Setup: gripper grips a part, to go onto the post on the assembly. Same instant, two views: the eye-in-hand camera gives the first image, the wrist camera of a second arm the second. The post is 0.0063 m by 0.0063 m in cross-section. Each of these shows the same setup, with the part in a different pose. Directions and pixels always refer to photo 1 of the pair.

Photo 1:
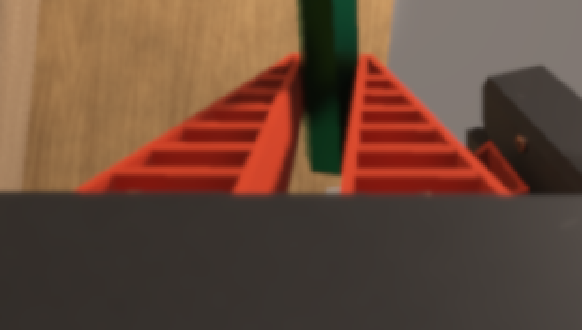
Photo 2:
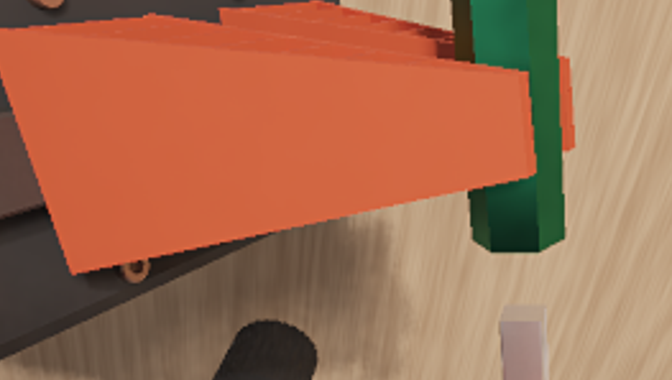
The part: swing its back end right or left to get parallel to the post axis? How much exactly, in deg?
0 deg
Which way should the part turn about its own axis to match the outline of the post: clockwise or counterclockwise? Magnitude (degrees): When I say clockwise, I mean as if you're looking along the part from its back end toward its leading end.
clockwise, 2 deg
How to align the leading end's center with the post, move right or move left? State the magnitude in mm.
right, 1.3 mm
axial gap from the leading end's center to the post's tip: 10.5 mm

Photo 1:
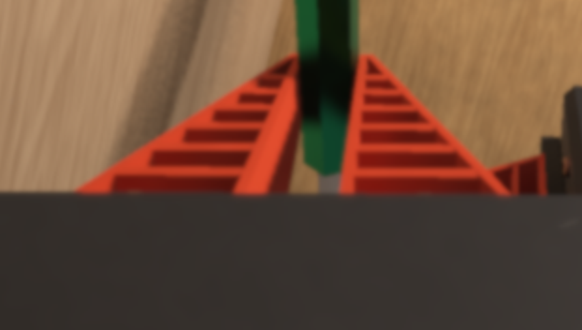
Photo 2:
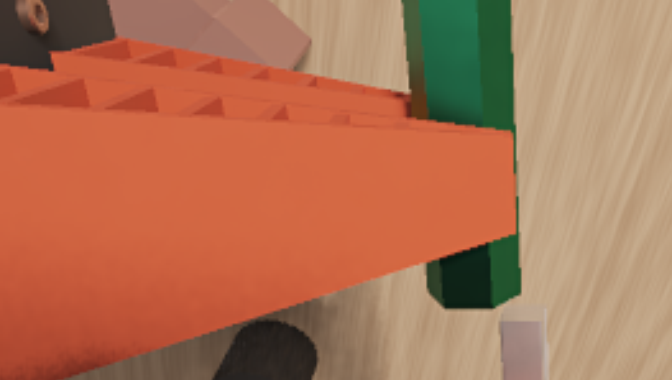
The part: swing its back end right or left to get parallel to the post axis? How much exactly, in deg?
0 deg
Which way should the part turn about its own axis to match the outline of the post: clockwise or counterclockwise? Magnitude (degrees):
clockwise, 1 deg
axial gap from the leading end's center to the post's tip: 3.5 mm

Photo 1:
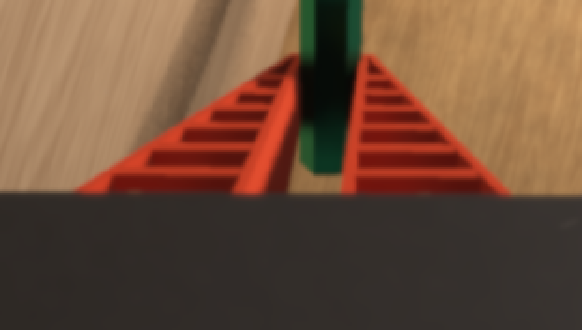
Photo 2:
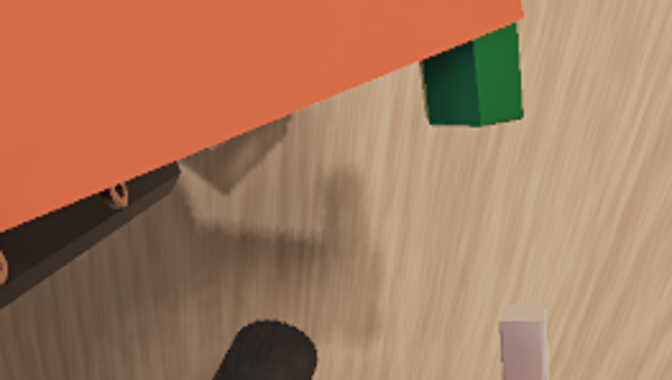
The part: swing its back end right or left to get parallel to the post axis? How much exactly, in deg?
right, 1 deg
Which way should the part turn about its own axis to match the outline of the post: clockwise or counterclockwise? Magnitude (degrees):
counterclockwise, 14 deg
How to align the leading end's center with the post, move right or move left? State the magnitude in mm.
left, 2.8 mm
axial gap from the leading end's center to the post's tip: 28.5 mm

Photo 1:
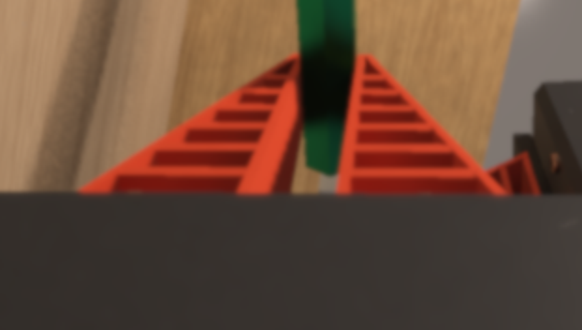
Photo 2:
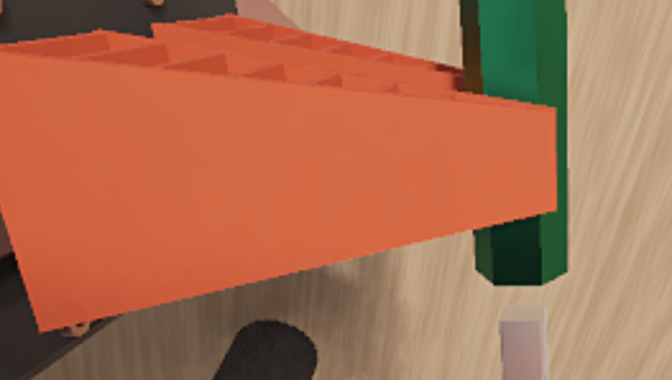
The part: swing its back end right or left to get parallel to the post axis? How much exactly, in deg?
0 deg
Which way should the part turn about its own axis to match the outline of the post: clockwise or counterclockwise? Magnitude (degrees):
0 deg
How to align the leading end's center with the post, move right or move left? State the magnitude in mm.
0.0 mm
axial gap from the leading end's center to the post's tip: 6.2 mm
